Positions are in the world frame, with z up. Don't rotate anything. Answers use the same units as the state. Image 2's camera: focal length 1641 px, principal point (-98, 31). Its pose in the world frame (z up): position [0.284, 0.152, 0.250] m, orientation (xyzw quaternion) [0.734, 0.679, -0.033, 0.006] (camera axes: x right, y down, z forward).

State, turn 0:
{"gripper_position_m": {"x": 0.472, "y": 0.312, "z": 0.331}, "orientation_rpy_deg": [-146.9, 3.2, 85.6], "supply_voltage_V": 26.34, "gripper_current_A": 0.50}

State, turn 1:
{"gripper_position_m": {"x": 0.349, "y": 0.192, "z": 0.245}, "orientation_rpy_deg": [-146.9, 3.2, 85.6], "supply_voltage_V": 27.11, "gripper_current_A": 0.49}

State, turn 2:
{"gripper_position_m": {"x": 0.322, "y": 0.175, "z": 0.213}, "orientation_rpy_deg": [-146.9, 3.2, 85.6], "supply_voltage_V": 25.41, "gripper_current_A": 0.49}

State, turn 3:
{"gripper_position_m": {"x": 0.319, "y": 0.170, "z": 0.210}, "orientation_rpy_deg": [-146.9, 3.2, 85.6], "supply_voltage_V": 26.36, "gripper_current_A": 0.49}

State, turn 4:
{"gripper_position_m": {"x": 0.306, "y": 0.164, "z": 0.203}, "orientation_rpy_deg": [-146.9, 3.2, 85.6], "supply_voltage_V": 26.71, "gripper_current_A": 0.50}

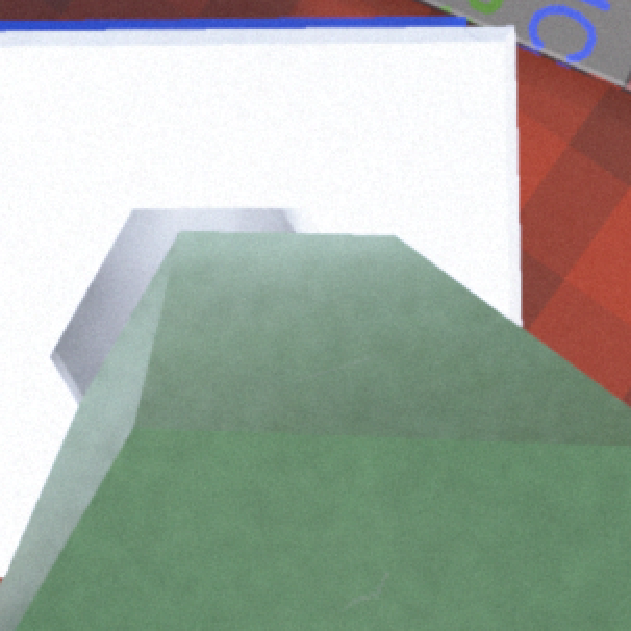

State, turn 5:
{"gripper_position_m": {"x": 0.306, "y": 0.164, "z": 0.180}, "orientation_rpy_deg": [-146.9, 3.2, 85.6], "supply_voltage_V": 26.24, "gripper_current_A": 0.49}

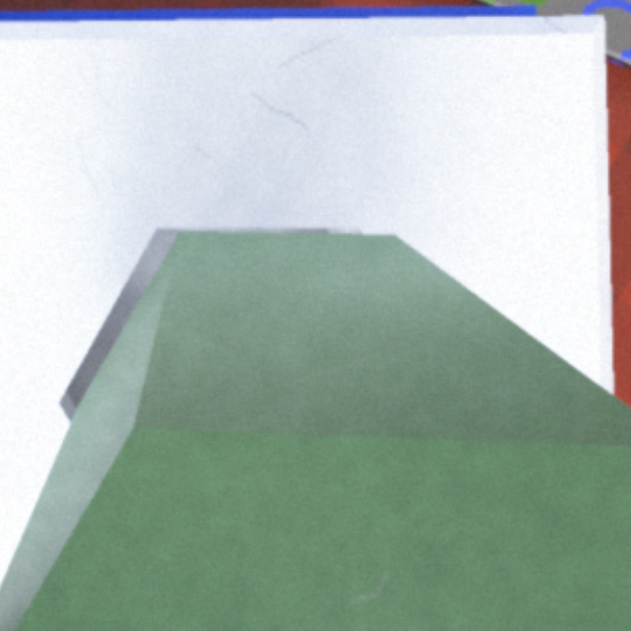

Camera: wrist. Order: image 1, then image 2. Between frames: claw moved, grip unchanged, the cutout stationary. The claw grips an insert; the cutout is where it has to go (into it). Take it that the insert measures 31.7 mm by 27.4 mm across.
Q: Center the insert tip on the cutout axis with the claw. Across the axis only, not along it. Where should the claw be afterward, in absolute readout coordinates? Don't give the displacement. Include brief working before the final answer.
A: Now at {"x": 0.306, "y": 0.164, "z": 0.180}
Move by {"x": 0.001, "y": -0.001, "z": 0.000}
x: 0.306 + 0.001 = 0.307
y: 0.164 - 0.001 = 0.163
z: 0.180 + 0.000 = 0.180
=> {"x": 0.307, "y": 0.163, "z": 0.180}
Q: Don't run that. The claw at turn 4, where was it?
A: {"x": 0.306, "y": 0.164, "z": 0.203}
